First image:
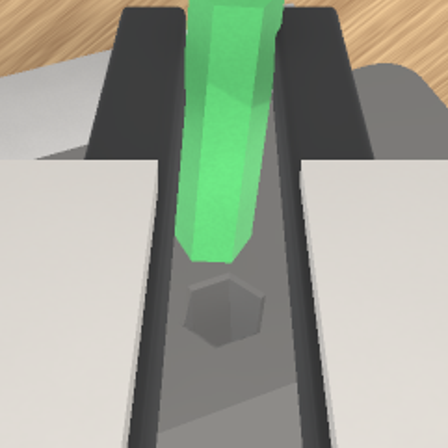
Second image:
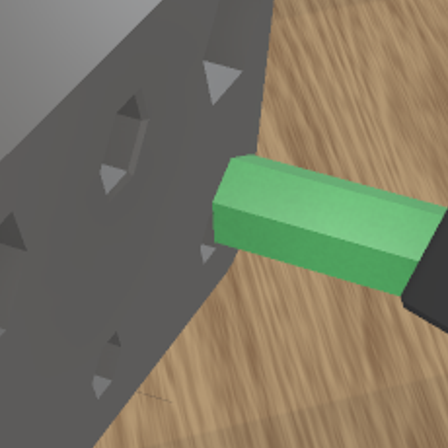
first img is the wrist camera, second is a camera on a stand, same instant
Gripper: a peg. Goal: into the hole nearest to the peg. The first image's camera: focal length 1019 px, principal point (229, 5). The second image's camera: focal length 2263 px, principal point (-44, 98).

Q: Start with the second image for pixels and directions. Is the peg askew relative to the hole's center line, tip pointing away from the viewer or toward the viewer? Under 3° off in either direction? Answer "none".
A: away
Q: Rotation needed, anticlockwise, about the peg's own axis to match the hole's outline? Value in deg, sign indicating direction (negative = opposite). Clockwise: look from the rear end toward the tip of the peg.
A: 22
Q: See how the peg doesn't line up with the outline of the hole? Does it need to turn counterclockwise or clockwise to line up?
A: counterclockwise
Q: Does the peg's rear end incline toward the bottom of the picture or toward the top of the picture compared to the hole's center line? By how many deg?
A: 1° up
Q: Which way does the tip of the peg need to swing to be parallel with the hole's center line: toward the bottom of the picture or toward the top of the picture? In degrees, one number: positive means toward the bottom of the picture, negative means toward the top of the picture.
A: -1
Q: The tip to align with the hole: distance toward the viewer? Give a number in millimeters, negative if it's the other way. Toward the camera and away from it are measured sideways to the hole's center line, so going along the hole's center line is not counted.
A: 2
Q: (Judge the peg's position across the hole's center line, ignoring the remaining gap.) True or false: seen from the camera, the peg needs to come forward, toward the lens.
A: True
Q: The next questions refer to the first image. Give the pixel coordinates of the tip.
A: (212, 234)
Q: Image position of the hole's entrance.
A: (222, 309)
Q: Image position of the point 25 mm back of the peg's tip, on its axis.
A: (221, 145)
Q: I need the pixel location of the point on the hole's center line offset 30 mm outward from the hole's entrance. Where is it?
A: (218, 208)
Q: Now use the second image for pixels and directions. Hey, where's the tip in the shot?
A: (232, 197)
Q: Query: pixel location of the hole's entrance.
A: (124, 145)
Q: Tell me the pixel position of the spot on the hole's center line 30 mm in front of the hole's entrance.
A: (303, 197)
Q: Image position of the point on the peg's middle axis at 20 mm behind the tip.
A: (351, 231)
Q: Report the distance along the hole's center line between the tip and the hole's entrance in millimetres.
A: 19 mm
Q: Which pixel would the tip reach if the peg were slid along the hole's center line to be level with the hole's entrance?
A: (123, 165)
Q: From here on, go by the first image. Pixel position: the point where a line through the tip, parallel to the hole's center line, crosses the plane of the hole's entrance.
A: (215, 295)
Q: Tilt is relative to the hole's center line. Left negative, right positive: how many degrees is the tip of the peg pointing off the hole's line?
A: -6°
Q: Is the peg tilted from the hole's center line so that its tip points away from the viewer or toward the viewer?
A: away
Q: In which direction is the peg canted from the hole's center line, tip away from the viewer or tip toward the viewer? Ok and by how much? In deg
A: 2° away
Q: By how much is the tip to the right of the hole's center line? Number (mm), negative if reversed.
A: -1
